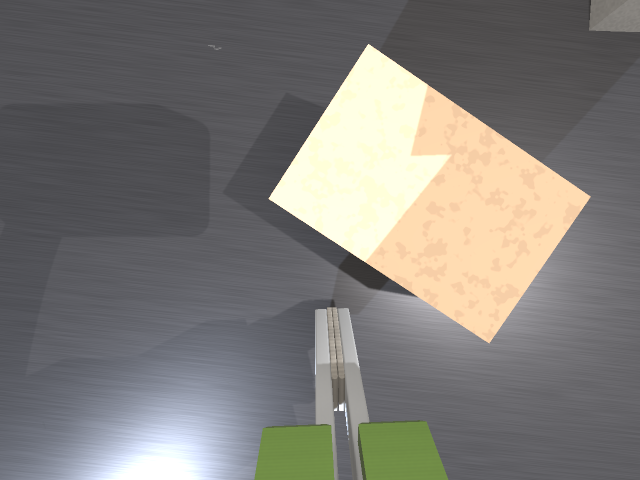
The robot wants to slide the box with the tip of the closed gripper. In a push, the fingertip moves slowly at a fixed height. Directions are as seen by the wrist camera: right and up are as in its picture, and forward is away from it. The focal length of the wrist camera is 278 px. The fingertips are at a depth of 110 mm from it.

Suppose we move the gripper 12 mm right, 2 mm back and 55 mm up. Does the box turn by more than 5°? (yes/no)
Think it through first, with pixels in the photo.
The push goes from [331, 321] to [364, 179].
In the photo, it goes mostly up.
The center of mass is at [402, 204]. Projected to the push's height, it's at [389, 208].
The push's line passes left of the center of mass.
Pushing up, left of the center of mass, turns it clockwise.
Answer: yes

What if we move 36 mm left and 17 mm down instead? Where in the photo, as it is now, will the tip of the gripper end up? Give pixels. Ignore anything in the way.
[240, 365]

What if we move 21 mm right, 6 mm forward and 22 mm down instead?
[380, 369]

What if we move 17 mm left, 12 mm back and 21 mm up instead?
[284, 271]
